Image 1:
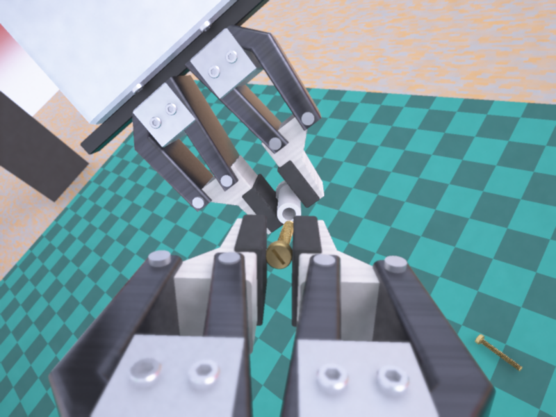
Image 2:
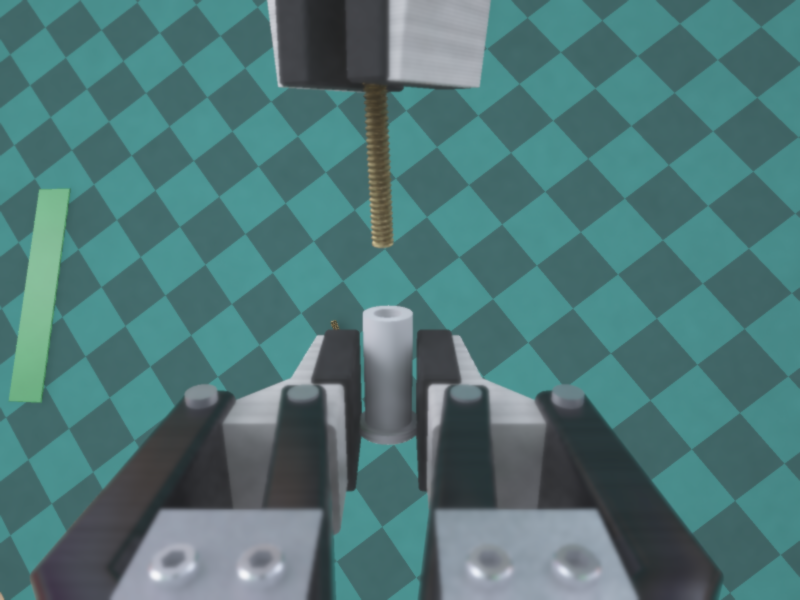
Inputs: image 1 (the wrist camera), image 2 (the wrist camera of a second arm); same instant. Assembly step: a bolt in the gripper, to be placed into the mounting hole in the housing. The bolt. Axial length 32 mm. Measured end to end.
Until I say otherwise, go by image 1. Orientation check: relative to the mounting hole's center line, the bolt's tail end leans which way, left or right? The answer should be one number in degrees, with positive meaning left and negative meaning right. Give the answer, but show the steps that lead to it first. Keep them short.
Leading end at x=289, y=225
30 mm back along its center line: x=279, y=253
If it were straight, that would be at x=288, y=270
The difference has a component of 9.2 px left
At about 3.54 px/mm, that's 9.2 / 3.54 = 2.6 mm
Its tail end leans asin(2.6 / 30) = 5° that way, so its leading end points right
Final answer: 5

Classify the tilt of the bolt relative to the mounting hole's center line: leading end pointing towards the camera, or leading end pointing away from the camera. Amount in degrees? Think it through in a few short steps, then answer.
If it were straight, the bolt would be seen about 25° from end-on
It's seen about 16° from end-on
Its tail end leans 25 - 16 = 9° towards the camera, so its leading end points away from the camera
Final answer: away, 9°

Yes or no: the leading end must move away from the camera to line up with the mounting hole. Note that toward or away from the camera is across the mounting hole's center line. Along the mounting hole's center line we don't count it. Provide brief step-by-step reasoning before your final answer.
Image 1: leading end at x=289, y=225, mounting hole at x=289, y=214
Image 2: leading end at x=382, y=244, mounting hole at x=387, y=313
Let g be the gap along the axis, d the offset away from image 1's camera, and s the offset to the right in image 1
s ≈ 0.1 mm
In image 1 it looks 4.1 mm out along the axis: 0.39 g + 0.92 d = 4.1
In image 2 it looks 12.2 mm out along the axis: 0.95 g + 0.24 d + 0.2 s = 12.2
Solving: g = 13.1 mm, d = -1.1 mm
Final answer: yes

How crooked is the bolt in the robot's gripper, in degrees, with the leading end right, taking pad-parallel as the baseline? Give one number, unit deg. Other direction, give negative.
5

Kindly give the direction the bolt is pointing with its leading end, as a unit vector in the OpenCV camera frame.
[0.12, -0.22, 0.97]

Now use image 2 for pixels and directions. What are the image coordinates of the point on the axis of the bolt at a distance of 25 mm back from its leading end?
x=375, y=95

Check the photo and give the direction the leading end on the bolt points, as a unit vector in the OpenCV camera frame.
[0.03, 0.89, 0.46]

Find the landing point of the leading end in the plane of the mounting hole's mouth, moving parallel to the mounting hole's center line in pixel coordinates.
x=383, y=314

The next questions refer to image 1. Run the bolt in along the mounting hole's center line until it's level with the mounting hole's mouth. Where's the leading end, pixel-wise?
x=289, y=211
